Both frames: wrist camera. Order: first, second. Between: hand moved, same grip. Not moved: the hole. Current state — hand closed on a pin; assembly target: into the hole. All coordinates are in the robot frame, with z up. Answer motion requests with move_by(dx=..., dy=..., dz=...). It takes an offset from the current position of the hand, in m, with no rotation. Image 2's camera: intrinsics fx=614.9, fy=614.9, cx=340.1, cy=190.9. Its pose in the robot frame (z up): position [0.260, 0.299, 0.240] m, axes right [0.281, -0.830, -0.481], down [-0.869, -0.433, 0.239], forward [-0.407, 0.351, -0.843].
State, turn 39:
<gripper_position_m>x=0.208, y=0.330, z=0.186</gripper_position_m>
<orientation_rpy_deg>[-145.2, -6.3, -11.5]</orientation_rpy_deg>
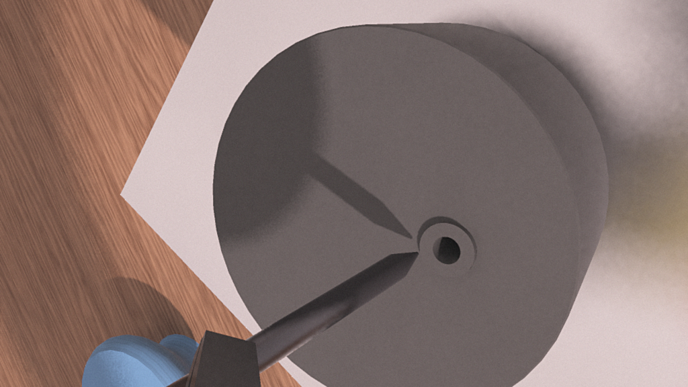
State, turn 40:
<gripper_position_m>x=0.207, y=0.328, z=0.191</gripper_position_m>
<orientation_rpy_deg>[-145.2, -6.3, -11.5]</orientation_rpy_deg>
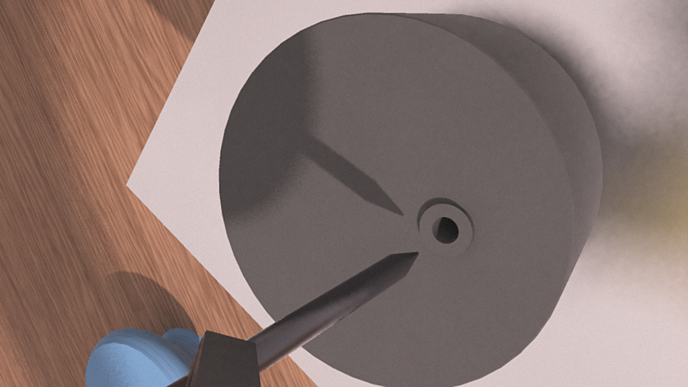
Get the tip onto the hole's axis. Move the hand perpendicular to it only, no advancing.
move_by(dx=0.004, dy=-0.002, dz=0.000)
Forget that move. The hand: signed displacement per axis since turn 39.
x=-0.001, y=-0.002, z=0.005
